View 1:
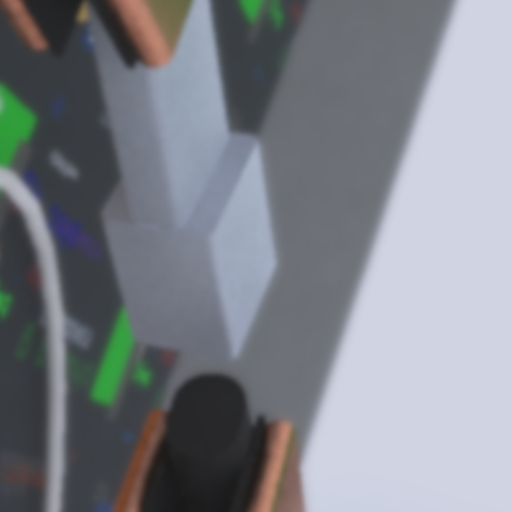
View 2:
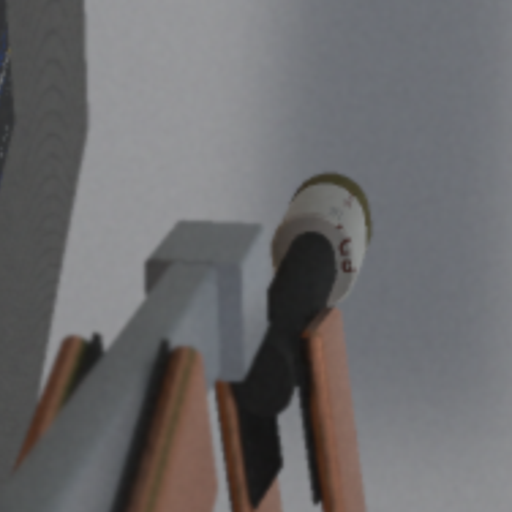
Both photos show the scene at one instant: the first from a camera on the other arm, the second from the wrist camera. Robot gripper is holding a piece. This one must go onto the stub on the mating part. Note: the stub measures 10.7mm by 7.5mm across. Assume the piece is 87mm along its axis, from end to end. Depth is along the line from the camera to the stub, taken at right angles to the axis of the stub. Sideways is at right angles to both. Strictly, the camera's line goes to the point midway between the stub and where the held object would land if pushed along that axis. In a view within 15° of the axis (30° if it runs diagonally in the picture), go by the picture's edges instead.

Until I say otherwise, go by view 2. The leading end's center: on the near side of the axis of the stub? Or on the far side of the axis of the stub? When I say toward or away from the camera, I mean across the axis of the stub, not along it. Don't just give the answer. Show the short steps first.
View 2: leading end at (222, 276), stub at (262, 379)
View 1: leading end at (206, 302), stub at (205, 413)
Let g be the gap along the axis, d the offset away from view 2's camera, and s the offset to the right in view 2
s ≈ -10.6 mm
In view 2 it looks -10.2 mm out along the axis: 0.4 g + 0.91 d + 0.06 s = -10.2
In view 1 it looks 11.4 mm out along the axis: 0.64 g - 0.43 d - 0.64 s = 11.4
Solving: g = 0.1 mm, d = -10.6 mm
Answer: near side

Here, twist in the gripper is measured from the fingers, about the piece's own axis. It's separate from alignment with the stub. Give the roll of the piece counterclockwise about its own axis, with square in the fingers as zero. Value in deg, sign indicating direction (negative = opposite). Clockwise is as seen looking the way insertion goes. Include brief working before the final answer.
Across its leading end, its midline runs from (177, 273) to (266, 278)
Square in the fingers, that would run from (177, 272) to (266, 279)
So it's rolled about 1° counterclockwise
Answer: 1

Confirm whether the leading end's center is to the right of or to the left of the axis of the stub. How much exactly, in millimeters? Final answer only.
10.6 mm left

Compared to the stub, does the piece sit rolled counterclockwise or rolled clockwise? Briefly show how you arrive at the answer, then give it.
Across its leading end, its midline runs from (177, 273) to (266, 278)
Matched to the stub, that would run from (178, 279) to (266, 272)
So it's rolled about 7° clockwise
Answer: clockwise

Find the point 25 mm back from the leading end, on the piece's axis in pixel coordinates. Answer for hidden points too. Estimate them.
(181, 342)

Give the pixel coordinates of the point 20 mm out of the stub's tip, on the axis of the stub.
(235, 441)

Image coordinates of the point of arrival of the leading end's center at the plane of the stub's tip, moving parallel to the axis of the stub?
(222, 275)

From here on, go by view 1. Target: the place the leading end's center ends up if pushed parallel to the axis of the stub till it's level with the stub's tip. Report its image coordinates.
(206, 303)
